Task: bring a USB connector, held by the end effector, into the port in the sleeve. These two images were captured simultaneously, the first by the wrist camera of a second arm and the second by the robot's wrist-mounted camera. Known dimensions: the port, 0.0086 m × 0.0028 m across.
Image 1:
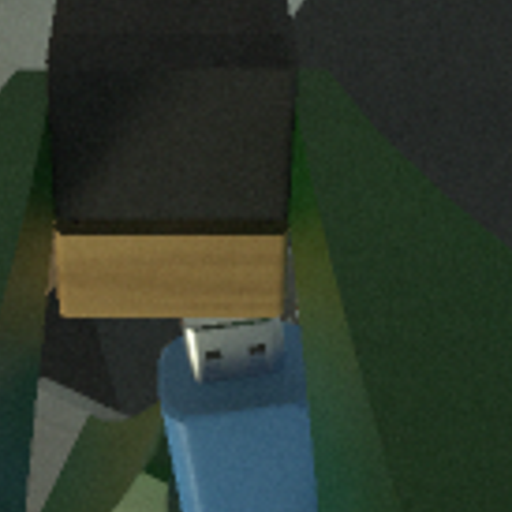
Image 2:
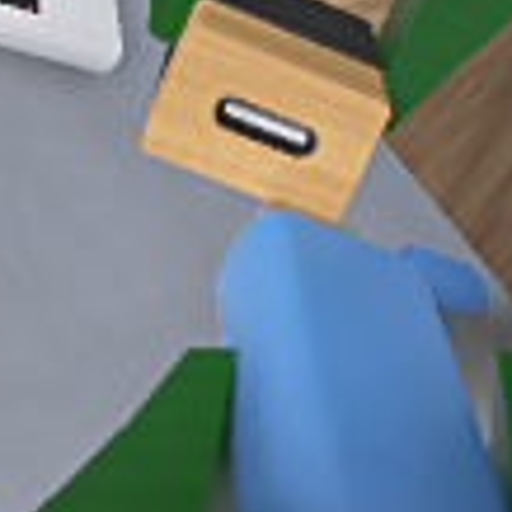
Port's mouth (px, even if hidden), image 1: (171, 258)
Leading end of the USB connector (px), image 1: (229, 311)
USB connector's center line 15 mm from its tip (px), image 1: (246, 426)
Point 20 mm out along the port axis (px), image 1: (171, 433)
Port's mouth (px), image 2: (265, 127)
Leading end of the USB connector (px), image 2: (311, 227)
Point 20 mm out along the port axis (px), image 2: (260, 243)
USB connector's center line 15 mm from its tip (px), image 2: (338, 353)
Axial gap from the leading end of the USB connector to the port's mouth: 8.7 mm
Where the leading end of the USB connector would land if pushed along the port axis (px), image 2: (309, 178)
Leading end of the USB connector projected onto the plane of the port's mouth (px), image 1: (231, 232)

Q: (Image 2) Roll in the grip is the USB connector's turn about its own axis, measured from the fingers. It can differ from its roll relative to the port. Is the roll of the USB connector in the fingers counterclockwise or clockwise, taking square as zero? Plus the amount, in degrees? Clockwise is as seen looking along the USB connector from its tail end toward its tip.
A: 27° clockwise

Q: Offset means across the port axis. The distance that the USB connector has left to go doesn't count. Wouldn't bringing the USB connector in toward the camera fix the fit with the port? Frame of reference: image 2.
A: Yes

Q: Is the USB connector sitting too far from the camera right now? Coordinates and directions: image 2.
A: Yes

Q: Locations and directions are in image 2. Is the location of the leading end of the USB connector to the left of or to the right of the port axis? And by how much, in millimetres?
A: 3.4 mm right

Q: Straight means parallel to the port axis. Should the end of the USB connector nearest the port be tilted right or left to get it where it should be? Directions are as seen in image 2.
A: right

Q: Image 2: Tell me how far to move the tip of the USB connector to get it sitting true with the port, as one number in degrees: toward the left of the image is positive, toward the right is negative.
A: -5°

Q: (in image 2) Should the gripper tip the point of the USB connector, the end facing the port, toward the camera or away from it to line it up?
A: Away from it

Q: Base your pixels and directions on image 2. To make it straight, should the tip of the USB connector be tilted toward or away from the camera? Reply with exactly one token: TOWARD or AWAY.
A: AWAY
